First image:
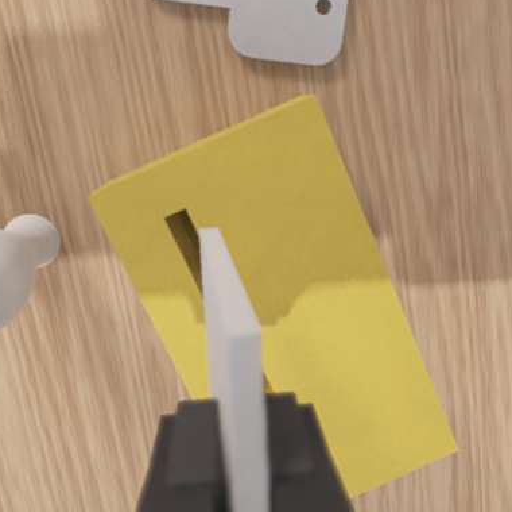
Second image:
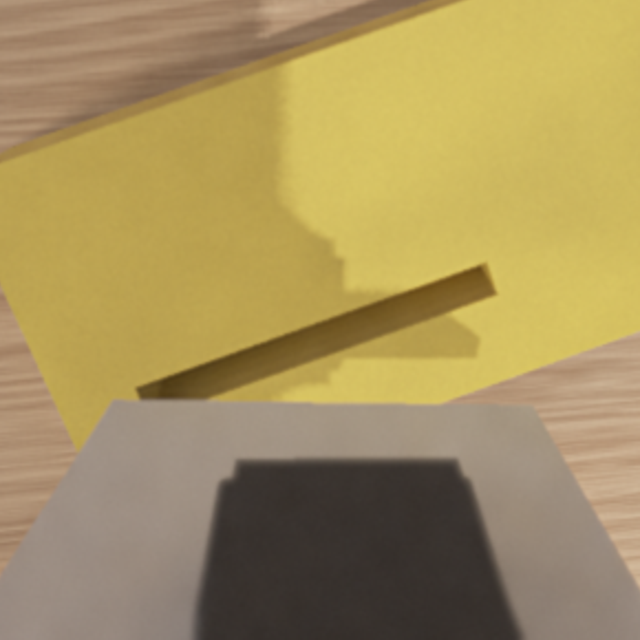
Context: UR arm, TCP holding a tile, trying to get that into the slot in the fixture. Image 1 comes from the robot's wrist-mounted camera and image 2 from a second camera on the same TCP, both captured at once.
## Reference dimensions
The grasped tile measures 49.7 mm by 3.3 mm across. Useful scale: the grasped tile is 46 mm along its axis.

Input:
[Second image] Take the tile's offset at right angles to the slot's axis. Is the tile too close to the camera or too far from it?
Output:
Too far

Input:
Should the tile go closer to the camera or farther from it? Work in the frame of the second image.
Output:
Closer

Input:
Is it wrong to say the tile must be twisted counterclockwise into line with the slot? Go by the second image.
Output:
No

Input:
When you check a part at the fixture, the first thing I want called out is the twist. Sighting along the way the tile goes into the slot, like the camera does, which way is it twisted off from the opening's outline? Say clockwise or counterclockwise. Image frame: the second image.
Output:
clockwise

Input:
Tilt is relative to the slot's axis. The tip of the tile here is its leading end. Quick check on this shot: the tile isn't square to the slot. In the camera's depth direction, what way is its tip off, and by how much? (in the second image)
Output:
Away from the camera, 5.7°

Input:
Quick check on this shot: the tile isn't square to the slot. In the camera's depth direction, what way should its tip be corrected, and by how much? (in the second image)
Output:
Toward the camera, 5.7°

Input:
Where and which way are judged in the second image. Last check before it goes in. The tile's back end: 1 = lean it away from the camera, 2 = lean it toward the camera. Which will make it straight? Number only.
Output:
1
